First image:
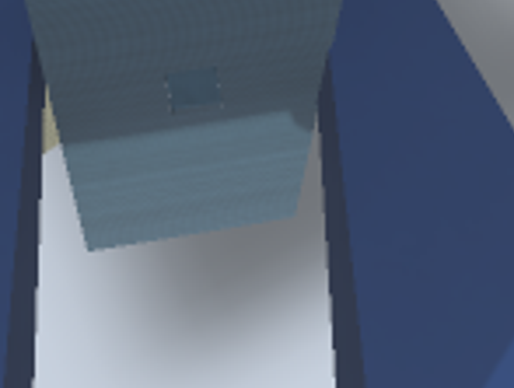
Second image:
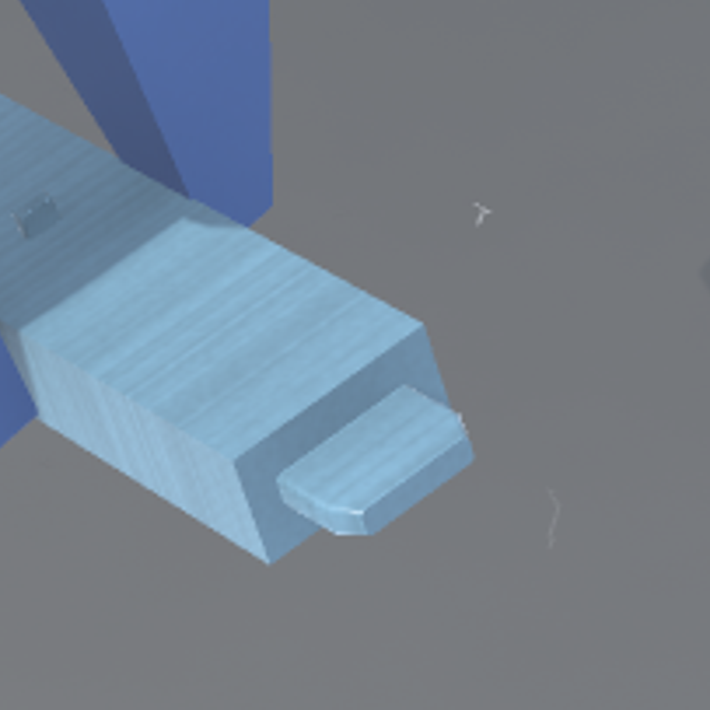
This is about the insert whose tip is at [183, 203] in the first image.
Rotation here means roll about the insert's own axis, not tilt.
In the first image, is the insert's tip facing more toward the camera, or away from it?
away

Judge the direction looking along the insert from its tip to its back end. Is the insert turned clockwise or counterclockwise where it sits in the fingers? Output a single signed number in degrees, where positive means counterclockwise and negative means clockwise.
-8.1

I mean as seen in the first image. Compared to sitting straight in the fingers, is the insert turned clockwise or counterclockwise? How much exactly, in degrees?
counterclockwise, 8.1 degrees
